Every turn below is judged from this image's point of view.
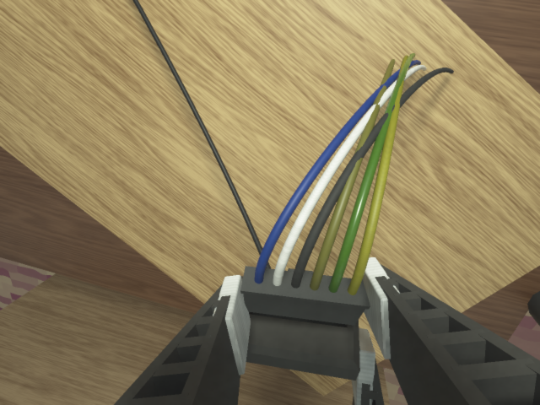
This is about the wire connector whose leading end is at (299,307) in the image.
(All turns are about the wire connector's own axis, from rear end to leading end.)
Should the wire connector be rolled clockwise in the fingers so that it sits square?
No
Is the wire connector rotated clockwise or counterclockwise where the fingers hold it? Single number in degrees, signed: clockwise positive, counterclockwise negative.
10.5
